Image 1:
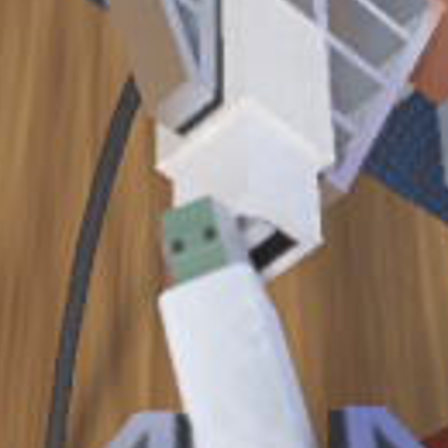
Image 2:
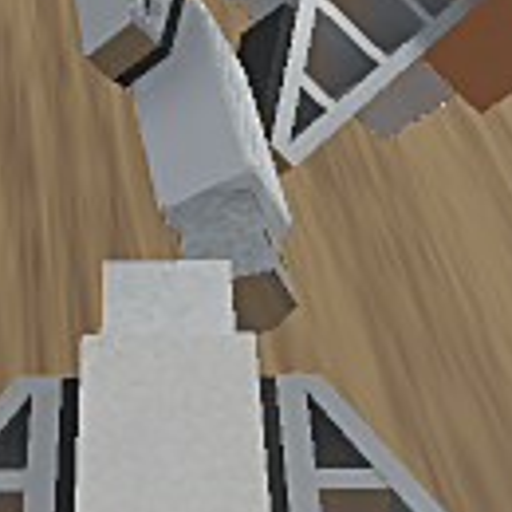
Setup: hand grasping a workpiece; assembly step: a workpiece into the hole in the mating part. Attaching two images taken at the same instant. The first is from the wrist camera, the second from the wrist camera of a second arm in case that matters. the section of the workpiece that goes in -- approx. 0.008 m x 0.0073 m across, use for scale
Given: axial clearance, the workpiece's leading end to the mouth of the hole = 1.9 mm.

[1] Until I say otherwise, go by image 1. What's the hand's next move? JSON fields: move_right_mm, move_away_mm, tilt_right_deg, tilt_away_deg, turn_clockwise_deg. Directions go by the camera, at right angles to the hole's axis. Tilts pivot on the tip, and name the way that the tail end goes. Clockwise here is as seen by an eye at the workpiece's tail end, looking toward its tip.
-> {"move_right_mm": 5.5, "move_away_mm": 5.1, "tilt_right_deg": -10, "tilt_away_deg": 0, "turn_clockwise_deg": -27}
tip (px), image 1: (195, 224)
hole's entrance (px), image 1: (247, 245)
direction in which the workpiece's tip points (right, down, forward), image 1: [-0.20, -0.73, 0.65]
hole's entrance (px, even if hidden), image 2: (166, 316)
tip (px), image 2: (250, 305)
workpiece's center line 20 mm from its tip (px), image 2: (213, 171)
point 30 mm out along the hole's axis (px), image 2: (162, 148)
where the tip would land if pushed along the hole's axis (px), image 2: (251, 317)
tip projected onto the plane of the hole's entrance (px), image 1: (195, 212)

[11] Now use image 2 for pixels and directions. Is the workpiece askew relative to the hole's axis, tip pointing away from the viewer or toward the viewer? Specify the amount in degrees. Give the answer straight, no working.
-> away, 8°
